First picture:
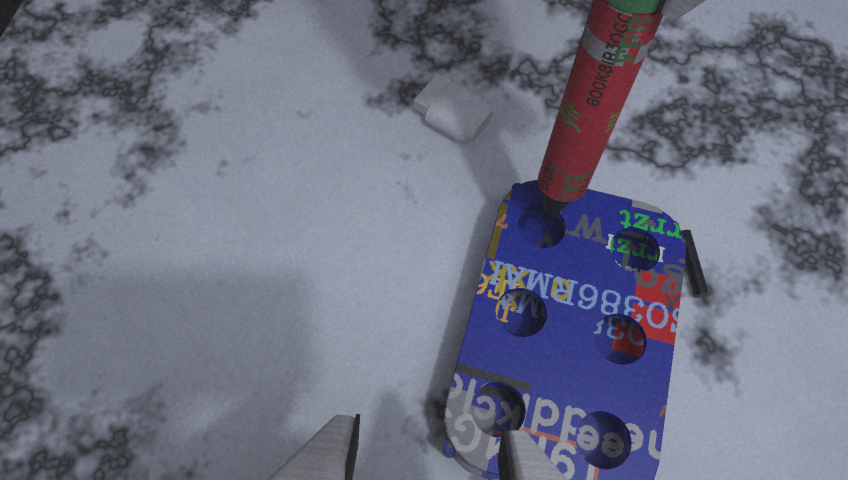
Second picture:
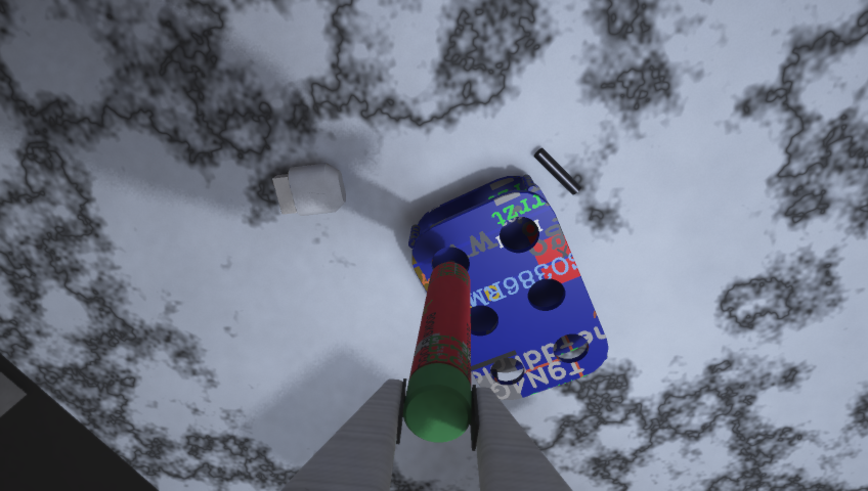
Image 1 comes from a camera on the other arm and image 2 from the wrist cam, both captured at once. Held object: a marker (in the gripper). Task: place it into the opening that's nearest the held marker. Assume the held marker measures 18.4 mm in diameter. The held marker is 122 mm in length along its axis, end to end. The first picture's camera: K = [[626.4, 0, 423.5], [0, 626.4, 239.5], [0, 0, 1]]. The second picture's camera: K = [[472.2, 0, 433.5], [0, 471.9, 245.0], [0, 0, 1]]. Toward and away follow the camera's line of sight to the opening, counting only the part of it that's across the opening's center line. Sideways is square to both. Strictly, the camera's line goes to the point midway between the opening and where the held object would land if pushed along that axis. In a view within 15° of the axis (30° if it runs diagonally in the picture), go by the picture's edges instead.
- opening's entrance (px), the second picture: (450,264)
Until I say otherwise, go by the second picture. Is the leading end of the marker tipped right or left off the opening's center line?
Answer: right
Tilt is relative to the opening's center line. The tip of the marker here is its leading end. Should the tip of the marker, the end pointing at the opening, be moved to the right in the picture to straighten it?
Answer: No
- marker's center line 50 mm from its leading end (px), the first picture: (577,141)
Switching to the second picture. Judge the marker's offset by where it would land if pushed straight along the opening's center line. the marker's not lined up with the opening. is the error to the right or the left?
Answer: to the right
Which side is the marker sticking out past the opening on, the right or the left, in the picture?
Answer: right
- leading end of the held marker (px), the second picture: (451,260)
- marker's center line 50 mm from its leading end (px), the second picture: (447,302)
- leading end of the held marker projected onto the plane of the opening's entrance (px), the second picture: (451,259)
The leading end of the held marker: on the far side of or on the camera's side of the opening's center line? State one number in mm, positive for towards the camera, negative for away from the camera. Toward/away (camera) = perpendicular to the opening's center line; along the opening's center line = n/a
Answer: 2.9
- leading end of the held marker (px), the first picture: (548,220)
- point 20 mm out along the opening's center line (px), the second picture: (450,283)
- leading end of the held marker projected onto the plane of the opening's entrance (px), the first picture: (547,222)
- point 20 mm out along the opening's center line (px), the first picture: (549,203)
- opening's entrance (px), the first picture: (541,226)
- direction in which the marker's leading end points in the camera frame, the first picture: [-0.03, 0.50, 0.86]
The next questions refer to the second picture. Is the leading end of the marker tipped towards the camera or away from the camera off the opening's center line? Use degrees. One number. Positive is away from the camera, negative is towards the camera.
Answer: 6
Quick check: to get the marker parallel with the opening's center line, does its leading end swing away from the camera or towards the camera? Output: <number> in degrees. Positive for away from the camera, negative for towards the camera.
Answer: -6
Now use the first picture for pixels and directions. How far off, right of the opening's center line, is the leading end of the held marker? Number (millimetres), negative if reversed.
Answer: 1.6
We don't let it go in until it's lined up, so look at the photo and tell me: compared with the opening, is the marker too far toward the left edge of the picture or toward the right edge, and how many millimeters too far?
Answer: Toward the right edge, 1.6 mm
